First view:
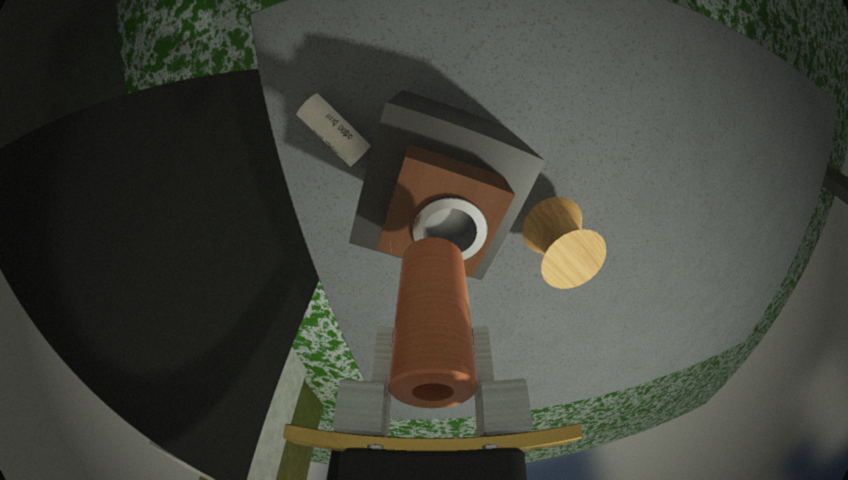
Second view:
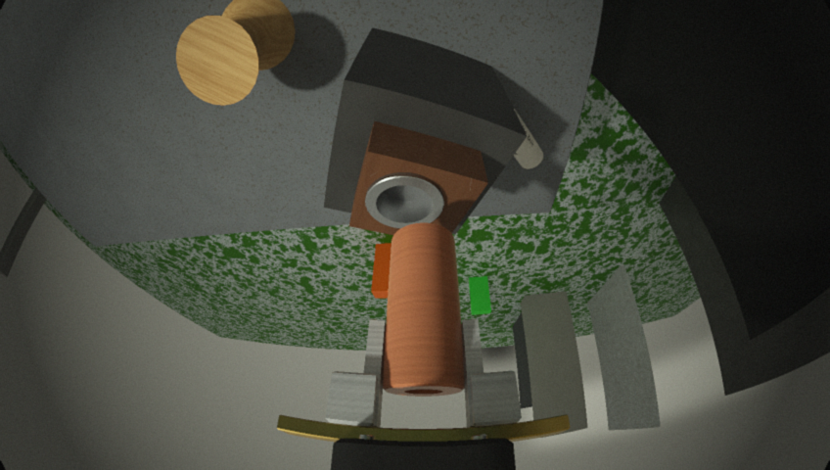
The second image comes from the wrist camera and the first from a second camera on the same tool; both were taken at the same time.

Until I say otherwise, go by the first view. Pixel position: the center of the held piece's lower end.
[432, 262]
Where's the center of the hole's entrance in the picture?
[450, 232]
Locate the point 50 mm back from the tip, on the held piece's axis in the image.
[432, 342]
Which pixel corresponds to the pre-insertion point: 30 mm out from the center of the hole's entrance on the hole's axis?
[453, 263]
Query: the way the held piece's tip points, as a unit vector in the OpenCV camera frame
[0.02, -0.58, 0.81]
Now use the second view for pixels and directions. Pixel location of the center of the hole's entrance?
[404, 205]
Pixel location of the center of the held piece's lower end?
[423, 243]
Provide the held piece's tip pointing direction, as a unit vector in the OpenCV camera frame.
[0.01, -0.78, 0.62]
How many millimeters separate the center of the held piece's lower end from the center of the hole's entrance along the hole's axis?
27 mm
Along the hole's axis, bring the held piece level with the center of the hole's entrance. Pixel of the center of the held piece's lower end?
[423, 203]
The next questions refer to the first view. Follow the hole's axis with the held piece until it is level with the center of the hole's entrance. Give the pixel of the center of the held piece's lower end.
[432, 235]
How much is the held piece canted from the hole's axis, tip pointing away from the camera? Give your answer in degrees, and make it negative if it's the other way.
-3
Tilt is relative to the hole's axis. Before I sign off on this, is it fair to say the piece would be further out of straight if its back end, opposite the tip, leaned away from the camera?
Yes
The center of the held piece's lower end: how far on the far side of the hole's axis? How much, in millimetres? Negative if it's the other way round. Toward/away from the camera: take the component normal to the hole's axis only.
1
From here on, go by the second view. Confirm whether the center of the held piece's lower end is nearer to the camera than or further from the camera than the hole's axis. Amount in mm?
Nearer, 2 mm
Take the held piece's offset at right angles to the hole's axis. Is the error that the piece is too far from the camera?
No
